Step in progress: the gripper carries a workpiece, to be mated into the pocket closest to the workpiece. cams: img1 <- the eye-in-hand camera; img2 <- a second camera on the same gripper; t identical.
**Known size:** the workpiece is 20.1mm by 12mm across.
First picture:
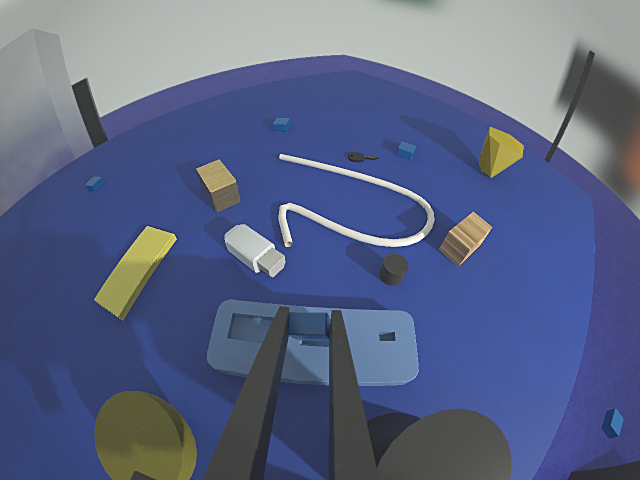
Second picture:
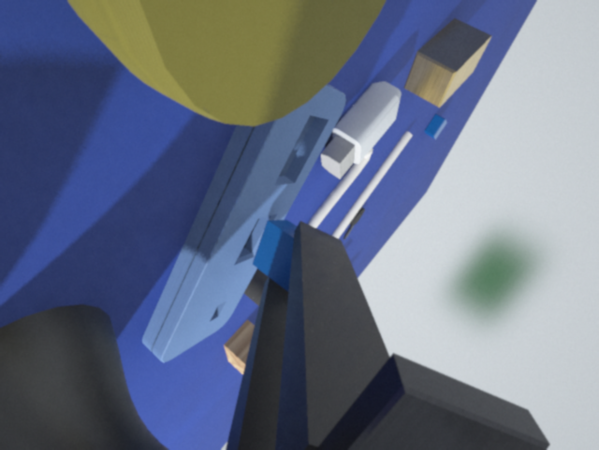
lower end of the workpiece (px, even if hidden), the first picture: (314, 330)
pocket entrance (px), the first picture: (319, 334)
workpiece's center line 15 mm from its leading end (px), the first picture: (310, 326)
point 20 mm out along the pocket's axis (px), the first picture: (320, 321)
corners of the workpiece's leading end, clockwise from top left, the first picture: (300, 322), (330, 322), (330, 339), (299, 339)
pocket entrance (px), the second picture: (256, 239)
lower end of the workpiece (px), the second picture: (268, 240)
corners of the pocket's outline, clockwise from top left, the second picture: (258, 221), (274, 217), (253, 255), (237, 261)
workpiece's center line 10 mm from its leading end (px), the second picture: (285, 252)
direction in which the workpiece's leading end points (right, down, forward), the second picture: [-0.72, -0.45, 0.53]
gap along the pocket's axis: 0.005 m
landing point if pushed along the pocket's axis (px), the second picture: (259, 233)
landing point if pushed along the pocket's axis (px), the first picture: (314, 334)
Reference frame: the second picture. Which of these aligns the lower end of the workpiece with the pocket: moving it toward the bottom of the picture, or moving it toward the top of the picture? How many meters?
0.003 m down
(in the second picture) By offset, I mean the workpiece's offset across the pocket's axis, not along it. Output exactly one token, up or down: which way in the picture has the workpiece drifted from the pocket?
up
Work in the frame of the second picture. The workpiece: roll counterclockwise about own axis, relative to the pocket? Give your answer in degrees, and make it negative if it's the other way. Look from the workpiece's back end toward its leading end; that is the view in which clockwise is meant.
0.0
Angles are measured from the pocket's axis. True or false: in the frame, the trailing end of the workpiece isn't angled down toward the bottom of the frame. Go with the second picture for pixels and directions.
True
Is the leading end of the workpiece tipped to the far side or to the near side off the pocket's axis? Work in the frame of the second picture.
far side
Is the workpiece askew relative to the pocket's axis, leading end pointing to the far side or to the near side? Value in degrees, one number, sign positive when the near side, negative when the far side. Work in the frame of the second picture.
-15.7
